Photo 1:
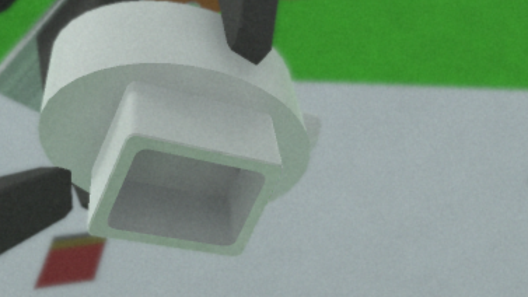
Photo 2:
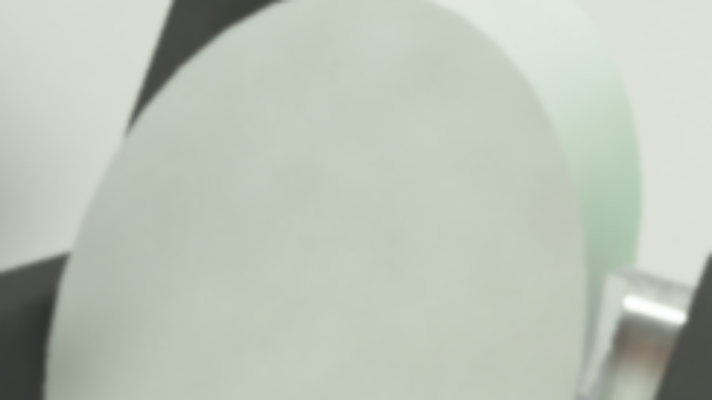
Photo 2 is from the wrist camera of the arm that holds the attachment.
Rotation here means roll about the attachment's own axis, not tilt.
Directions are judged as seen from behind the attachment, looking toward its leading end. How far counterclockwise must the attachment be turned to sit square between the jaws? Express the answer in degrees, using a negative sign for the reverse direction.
17
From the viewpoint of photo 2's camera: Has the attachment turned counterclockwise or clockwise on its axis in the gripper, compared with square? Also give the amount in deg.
17° clockwise
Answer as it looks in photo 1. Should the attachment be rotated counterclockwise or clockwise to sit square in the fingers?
clockwise
